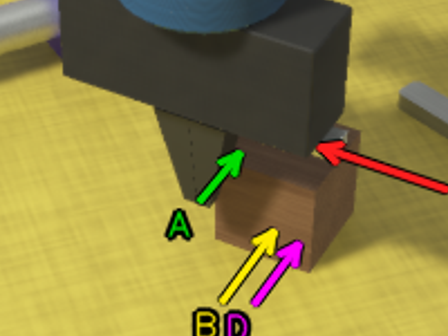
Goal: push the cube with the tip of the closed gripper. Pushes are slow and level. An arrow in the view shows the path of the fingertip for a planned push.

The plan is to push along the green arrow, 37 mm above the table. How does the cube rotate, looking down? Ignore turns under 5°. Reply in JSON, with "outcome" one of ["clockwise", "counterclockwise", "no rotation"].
{"outcome": "clockwise"}
